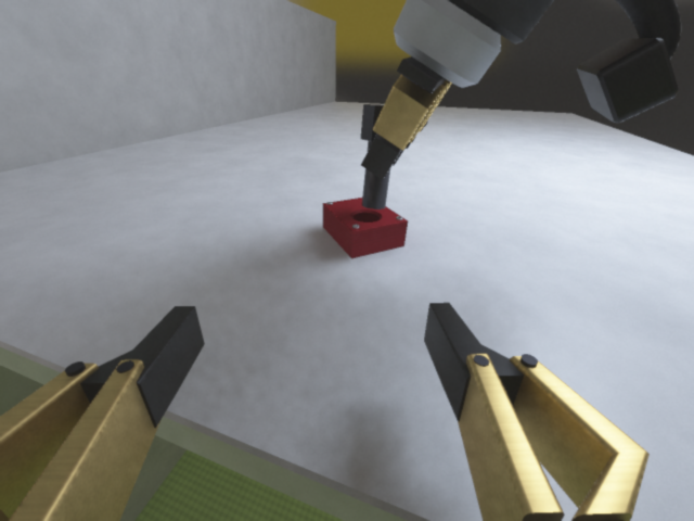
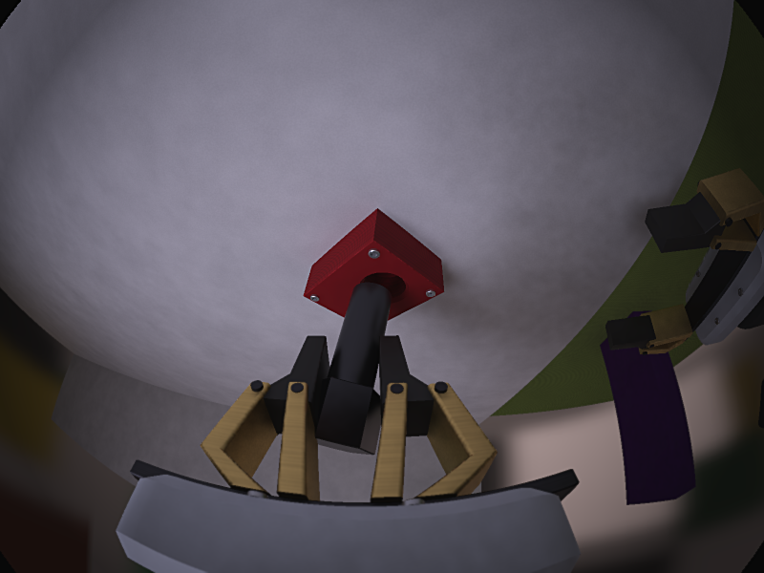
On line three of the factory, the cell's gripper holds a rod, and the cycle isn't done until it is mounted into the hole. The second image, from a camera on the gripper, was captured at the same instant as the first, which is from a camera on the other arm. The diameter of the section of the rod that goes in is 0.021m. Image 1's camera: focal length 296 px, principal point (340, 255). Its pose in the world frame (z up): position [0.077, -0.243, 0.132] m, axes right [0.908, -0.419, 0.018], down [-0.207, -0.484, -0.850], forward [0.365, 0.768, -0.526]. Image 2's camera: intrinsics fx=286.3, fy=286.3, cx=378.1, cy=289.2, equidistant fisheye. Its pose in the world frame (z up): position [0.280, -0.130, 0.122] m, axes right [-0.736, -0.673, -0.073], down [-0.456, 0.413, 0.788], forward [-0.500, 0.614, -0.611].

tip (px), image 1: (373, 205)
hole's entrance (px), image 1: (366, 215)
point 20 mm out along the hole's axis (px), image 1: (367, 193)
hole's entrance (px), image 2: (384, 289)
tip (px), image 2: (372, 295)
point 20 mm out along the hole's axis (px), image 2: (381, 319)
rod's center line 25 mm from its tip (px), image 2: (361, 336)
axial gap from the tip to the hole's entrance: 7.8 mm
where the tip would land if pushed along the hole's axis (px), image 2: (373, 283)
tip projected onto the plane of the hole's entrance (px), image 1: (372, 214)
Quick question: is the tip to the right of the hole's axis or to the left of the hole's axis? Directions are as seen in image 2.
left
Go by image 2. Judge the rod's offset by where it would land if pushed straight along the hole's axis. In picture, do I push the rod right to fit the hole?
Yes
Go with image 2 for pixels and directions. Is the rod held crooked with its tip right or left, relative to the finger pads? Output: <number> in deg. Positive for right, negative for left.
12
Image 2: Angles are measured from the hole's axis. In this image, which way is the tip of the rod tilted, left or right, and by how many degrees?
Right, 6 degrees
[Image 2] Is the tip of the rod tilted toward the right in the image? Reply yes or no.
yes
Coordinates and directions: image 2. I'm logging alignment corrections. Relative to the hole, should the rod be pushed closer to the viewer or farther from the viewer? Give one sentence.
It should be pushed farther from the viewer.
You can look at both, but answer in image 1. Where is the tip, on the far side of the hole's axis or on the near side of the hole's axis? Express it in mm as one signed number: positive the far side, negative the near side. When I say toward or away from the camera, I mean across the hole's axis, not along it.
4.5
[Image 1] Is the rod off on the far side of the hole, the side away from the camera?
Yes
